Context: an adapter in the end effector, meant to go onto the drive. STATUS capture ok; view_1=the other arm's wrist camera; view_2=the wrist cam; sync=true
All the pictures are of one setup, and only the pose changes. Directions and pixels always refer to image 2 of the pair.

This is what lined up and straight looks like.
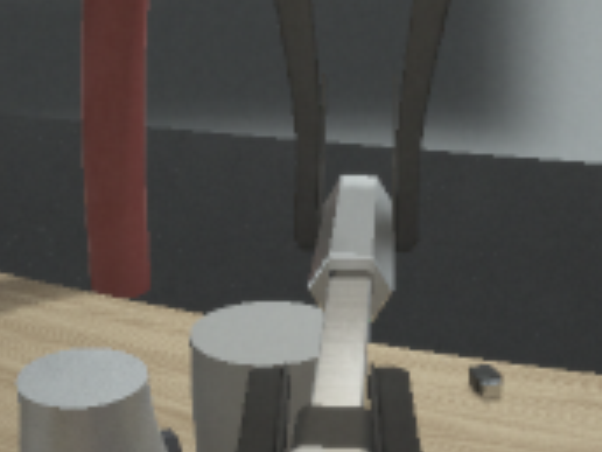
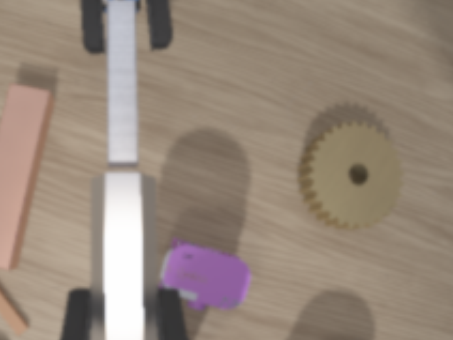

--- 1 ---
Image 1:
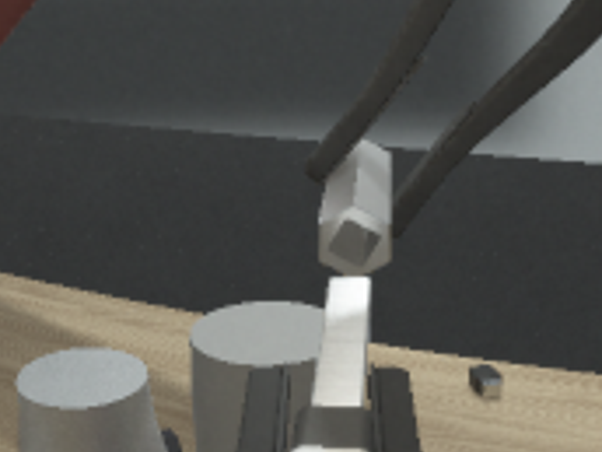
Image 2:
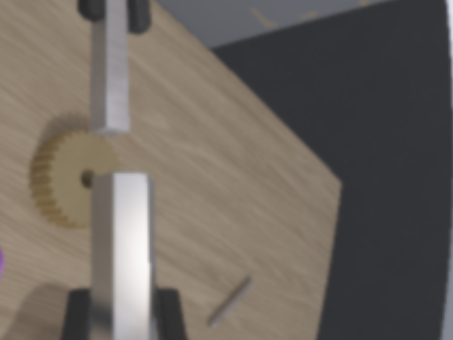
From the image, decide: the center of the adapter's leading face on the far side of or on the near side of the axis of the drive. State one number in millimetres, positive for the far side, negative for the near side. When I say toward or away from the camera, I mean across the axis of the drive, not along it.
-4
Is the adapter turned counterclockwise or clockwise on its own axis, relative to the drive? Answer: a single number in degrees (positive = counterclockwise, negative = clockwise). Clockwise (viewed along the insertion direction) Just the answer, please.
28
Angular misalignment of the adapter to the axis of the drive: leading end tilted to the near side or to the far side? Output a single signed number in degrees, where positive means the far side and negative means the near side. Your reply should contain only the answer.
0
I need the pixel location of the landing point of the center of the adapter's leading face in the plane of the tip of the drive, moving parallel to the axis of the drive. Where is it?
(122, 127)
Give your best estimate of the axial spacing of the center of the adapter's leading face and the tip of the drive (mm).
11 mm
